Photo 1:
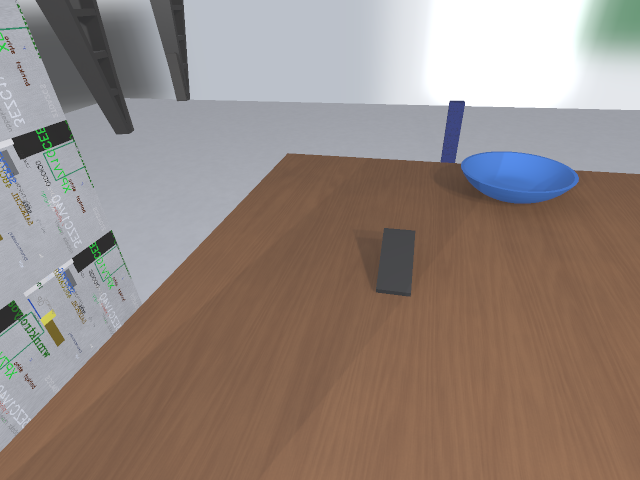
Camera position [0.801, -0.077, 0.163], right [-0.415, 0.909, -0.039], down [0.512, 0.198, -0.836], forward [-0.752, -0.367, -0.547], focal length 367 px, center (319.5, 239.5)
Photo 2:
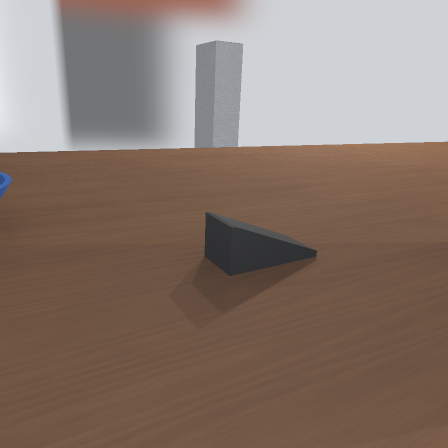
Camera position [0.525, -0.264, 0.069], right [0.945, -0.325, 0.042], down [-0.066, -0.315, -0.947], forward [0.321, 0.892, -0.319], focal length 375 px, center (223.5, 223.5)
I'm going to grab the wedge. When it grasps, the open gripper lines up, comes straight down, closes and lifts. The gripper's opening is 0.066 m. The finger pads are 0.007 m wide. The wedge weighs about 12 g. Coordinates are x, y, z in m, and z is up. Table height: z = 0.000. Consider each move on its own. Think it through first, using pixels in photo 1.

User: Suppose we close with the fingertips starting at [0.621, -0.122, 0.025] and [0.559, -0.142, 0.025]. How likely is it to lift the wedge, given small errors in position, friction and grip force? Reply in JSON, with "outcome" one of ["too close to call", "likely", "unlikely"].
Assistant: Open fingertips: [383, 263] and [380, 211]
Their height above the table: 0.025 m
Way in: clear.
Between the pads: nothing. They close 0.004 m short of it.
Answer: {"outcome": "unlikely"}

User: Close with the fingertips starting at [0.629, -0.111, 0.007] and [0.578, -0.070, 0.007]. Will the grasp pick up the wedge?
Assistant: Open fingertips: [394, 297] and [472, 265]
Their height above the table: 0.007 m
Way in: clear.
Between the pads: nothing. They close 0.003 m short of it.
Answer: No.

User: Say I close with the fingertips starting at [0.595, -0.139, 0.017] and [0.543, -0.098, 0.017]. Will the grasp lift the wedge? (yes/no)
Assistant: Open fingertips: [369, 245] and [442, 221]
Their height above the table: 0.017 m
Way in: clear.
The fingers overlap it by 0.004 m from their tips.
They meet a corner or a slope.
That's too steep for friction to hold.
Answer: no

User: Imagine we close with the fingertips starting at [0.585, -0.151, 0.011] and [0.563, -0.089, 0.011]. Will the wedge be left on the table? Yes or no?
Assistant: Open fingertips: [356, 241] and [448, 243]
Their height above the table: 0.011 m
Way in: clear.
The fingers overlap it by 0.010 m from their tips.
Width at the pads: 0.022 m
Once gripped, the pads press on it about 5° from head-on.
Weight: about 12 g
Center of mass: [396, 258], 0.016 m horizontally from the middle of where it's gripped
The pads can hold that.
Answer: No

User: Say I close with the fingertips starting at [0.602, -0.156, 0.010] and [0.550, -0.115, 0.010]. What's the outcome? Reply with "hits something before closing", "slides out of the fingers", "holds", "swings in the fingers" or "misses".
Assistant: Open fingertips: [343, 254] and [416, 229]
Their height above the table: 0.010 m
Way in: clear.
The fingers overlap it by 0.012 m from their tips.
They meet a corner or a slope.
That's too steep for friction to hold.
Answer: slides out of the fingers
